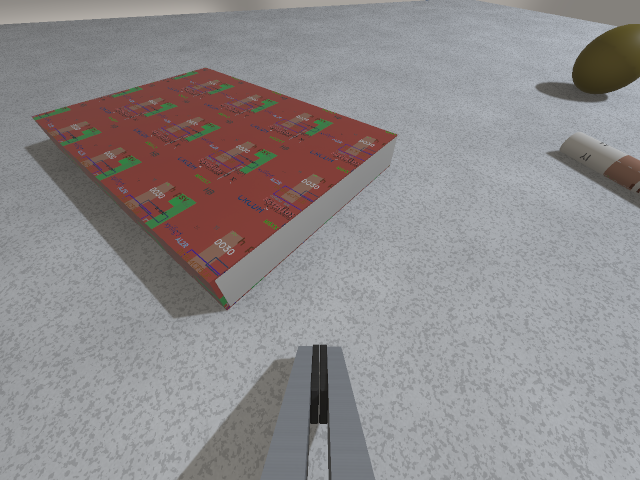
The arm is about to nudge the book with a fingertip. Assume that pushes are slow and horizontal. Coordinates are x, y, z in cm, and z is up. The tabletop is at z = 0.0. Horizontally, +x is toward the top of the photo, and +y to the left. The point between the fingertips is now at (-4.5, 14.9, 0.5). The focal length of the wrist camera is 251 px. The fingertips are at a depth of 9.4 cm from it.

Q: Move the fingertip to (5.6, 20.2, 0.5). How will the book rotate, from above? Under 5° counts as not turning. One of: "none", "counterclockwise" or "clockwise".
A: none

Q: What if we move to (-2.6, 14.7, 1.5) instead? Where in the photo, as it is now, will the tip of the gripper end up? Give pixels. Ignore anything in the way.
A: (324, 299)

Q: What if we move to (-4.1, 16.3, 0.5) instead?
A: (282, 349)

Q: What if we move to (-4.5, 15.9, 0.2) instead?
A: (295, 361)

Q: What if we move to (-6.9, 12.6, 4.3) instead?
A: (437, 438)

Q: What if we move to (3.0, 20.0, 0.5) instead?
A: (229, 217)

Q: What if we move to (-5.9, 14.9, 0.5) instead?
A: (319, 404)
